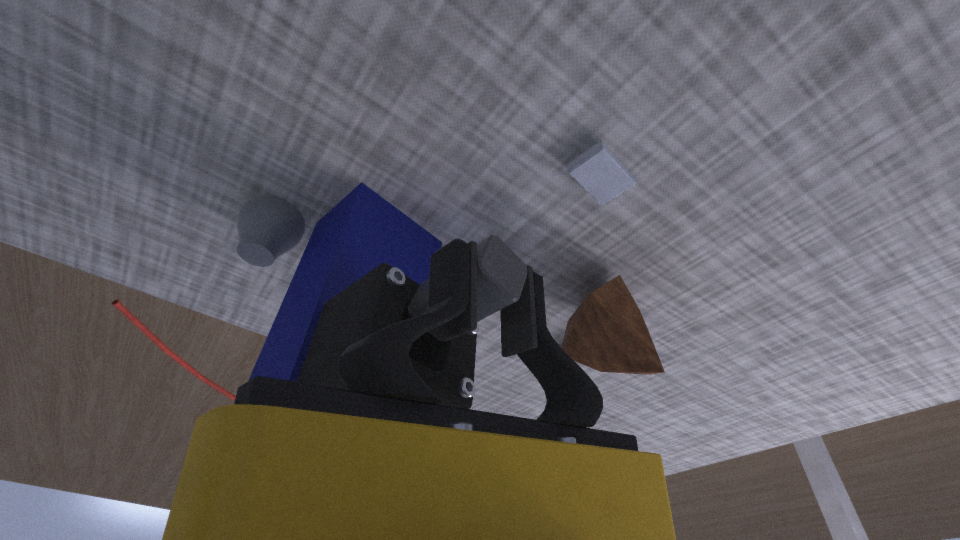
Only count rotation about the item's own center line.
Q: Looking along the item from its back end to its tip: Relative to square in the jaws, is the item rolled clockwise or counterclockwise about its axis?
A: Clockwise
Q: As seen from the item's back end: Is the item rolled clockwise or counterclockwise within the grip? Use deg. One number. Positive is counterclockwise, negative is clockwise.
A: -27
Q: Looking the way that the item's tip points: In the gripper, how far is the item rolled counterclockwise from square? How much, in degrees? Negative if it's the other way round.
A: -27
